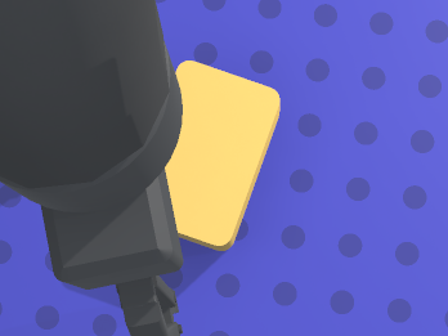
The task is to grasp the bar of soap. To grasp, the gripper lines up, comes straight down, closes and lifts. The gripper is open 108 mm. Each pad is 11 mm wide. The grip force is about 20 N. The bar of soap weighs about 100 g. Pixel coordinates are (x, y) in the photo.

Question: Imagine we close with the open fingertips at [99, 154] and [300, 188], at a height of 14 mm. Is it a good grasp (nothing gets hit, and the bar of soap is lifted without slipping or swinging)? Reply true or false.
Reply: true
